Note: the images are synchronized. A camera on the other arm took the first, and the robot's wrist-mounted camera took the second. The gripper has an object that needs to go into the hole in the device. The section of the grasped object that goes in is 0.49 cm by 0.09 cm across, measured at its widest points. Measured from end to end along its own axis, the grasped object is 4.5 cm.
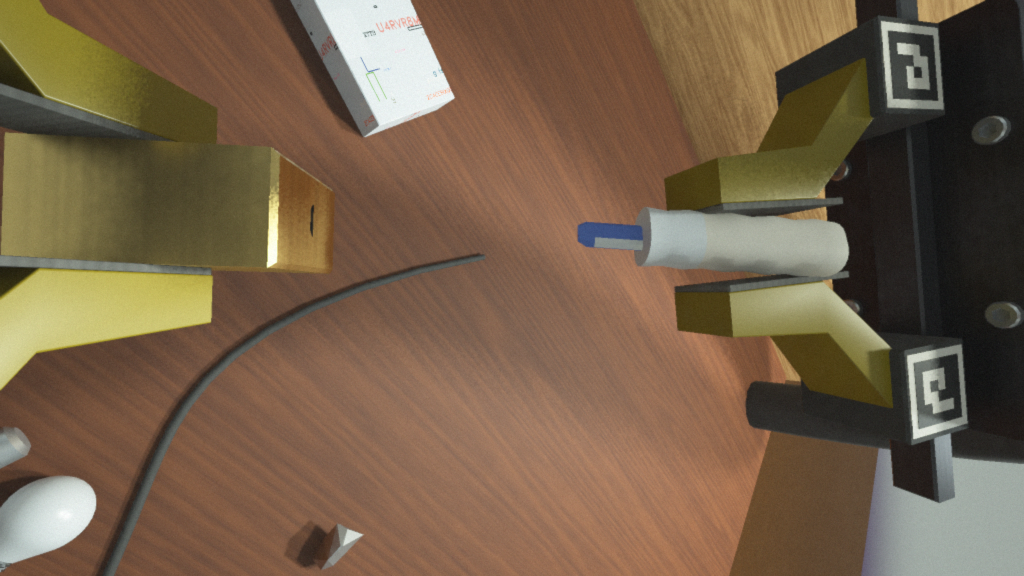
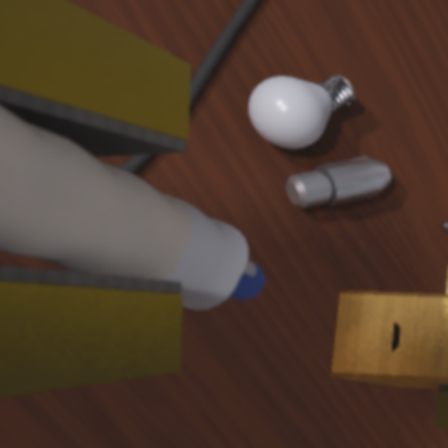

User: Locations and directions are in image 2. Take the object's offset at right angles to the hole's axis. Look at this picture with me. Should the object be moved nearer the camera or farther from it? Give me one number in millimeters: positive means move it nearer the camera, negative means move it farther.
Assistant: -1.3 mm

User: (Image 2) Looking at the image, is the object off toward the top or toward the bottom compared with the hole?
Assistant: It's off toward the top of the image.

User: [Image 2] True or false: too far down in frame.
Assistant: False

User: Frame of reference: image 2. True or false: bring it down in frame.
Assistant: True

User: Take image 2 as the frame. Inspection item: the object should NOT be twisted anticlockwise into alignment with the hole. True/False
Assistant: False

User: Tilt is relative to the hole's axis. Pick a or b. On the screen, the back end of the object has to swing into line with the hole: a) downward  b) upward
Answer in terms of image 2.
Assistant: a

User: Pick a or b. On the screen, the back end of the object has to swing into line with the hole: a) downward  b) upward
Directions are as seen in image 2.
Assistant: a

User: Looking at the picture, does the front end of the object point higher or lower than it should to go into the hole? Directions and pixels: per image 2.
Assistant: lower

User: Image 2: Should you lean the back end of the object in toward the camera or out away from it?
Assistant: away

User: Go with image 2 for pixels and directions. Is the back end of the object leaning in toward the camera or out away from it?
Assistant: toward
